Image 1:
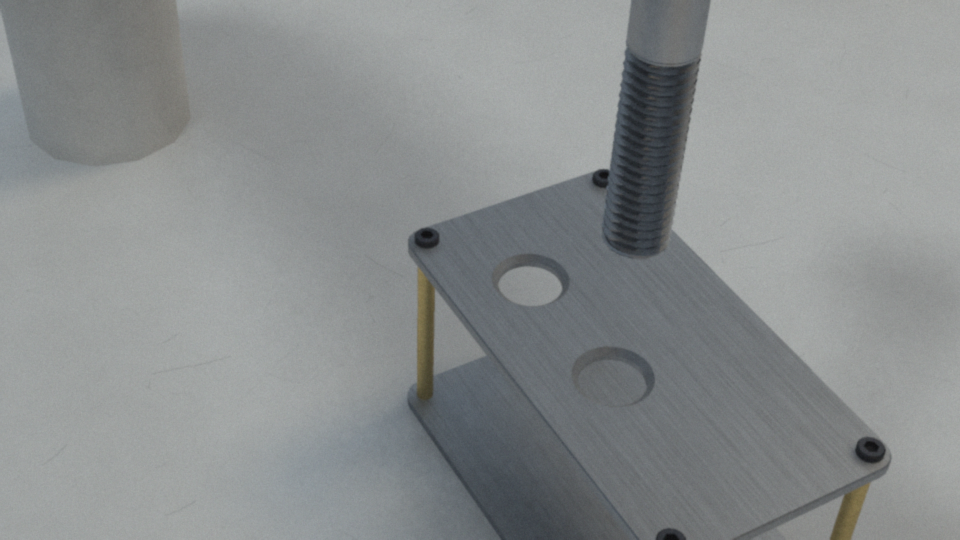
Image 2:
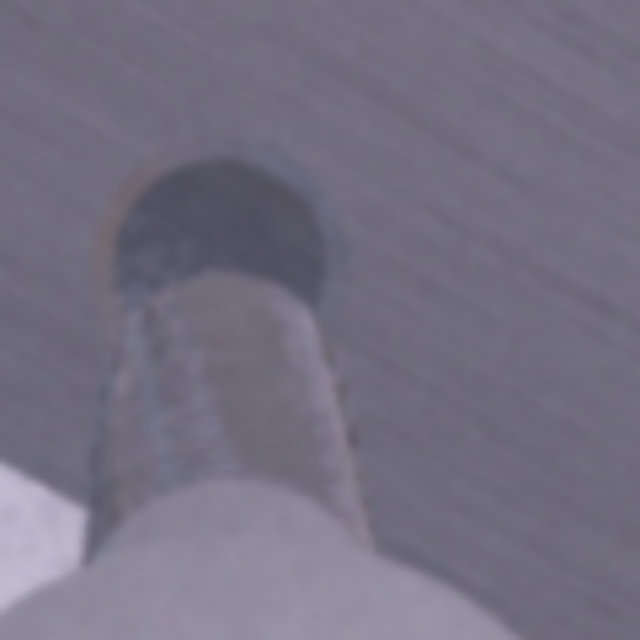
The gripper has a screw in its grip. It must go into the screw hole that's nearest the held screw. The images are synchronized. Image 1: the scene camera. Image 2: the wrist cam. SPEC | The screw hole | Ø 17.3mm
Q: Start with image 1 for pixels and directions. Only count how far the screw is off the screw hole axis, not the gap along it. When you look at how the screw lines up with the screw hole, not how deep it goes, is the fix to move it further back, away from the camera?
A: No
